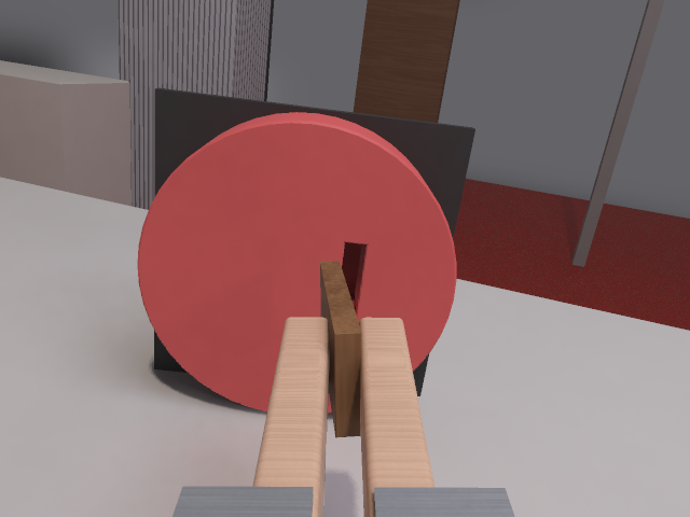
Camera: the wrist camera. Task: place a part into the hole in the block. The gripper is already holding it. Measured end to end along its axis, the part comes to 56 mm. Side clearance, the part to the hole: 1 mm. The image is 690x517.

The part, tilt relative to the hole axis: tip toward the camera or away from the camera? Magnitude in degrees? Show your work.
If it were straight, the part would be seen about 25° from end-on
It's seen about 22° from end-on
Its back end leans 25 - 22 = 3° toward the camera, so its tip points away from the camera
Answer: Away, 3 deg
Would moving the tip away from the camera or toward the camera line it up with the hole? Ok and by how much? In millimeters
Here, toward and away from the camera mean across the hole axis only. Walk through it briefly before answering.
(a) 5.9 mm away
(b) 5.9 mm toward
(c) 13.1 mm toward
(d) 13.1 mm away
Tip at (330, 301), hole at (350, 280)
Gap along the axis ≈ 32.5 mm
Pushed straight in, it lands at (331, 267)
Its miss has a component of 13.6 px toward the camera
Scale that way ≈ 2.32 px/mm
Offset = 13.6 / 2.32 = 5.9 mm
Answer: a
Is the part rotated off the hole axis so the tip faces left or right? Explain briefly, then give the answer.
Tip at (330, 301)
50 mm back along its center line: (345, 374)
If it were straight, that would be at (327, 383)
The difference has a component of 18.1 px right
At about 3.88 px/mm, that's 18.1 / 3.88 = 4.7 mm
Its back end leans asin(4.7 / 50) = 5° that way, so its tip points left
Answer: Left
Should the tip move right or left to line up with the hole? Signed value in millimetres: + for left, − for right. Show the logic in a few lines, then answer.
Tip at (330, 301), hole at (350, 280)
Gap along the axis ≈ 32.5 mm
Pushed straight in, it lands at (331, 267)
Its miss has a component of 19.4 px left
Scale that way ≈ 2.51 px/mm
Offset = 19.4 / 2.51 = 7.7 mm
Answer: -7.7
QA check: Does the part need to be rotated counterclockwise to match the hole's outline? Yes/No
No
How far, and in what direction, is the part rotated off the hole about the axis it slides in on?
7 degrees counterclockwise
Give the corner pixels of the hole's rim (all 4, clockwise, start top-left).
(345, 242), (366, 245), (356, 316), (335, 313)
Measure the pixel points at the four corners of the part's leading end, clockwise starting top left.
(319, 261), (339, 260), (339, 339), (321, 340)
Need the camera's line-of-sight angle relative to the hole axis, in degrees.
23 deg
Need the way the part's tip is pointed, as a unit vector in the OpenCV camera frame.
[-0.10, -0.31, 0.95]
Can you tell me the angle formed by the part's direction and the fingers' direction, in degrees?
8 deg
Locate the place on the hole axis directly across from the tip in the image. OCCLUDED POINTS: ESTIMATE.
(352, 316)
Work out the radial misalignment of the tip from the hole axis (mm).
9.7 mm
